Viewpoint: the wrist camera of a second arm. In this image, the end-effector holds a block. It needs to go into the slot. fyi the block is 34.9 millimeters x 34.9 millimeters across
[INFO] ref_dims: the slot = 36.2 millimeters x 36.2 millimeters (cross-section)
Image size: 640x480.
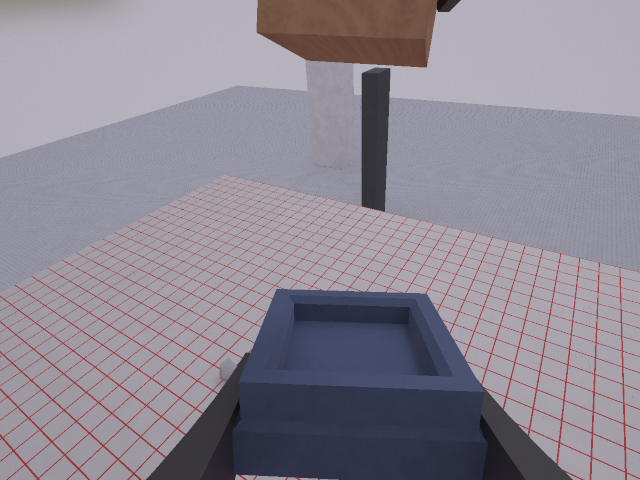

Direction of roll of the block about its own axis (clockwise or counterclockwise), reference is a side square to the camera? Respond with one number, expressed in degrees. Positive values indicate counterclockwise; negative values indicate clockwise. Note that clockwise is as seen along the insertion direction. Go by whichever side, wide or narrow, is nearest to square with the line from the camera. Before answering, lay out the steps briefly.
Across its leading end, its midline runs from (285, 49) to (426, 56)
Square to the camera, that would run from (282, 46) to (424, 59)
So it's rolled about 12° clockwise
Answer: -12
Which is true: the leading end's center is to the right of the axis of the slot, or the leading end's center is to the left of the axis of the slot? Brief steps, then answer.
Leading end at (352, 52), slot at (354, 327)
Gap along the axis ≈ 68.8 mm
Pushed straight in, it lands at (344, 311)
Its miss has a component of 10.9 px left
Scale that way ≈ 3.6 px/mm
Offset = 10.9 / 3.6 = 3.0 mm
Answer: left
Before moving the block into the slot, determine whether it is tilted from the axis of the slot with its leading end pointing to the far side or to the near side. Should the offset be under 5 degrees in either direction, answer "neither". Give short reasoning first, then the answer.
If it were straight, the block would be seen about 102° from end-on
It's seen about 99° from end-on
Its back end leans 102 - 99 = 3° to the near side, so its leading end points to the far side
Answer: neither
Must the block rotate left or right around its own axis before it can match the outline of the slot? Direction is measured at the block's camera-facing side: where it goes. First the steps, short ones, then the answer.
Across its leading end, its midline runs from (285, 49) to (426, 56)
Matched to the slot, that would run from (281, 45) to (424, 59)
So it's rolled about 13° left
Answer: right
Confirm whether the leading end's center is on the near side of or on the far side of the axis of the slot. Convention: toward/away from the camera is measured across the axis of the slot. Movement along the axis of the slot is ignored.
far side
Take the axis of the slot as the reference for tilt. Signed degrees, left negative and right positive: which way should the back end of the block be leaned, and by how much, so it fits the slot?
-5°
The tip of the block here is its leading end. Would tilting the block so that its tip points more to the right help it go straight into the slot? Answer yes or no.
yes
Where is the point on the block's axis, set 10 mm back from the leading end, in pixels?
(358, 5)
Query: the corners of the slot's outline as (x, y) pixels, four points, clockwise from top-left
(294, 297), (410, 301), (441, 370), (276, 364)
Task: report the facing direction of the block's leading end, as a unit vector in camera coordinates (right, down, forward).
[-0.09, 0.95, 0.31]
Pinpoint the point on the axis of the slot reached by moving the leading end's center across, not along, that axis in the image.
(366, 42)
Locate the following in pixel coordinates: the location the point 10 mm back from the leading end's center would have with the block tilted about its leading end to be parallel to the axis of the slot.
(354, 6)
